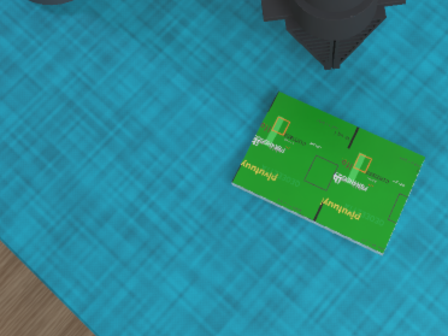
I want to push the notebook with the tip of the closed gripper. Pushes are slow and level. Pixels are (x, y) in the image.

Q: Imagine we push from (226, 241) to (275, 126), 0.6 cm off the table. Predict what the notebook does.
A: It slides, and turns clockwise by about 35° (seen from above).

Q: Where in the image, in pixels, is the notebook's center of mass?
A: (328, 171)

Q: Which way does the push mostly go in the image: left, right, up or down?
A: up
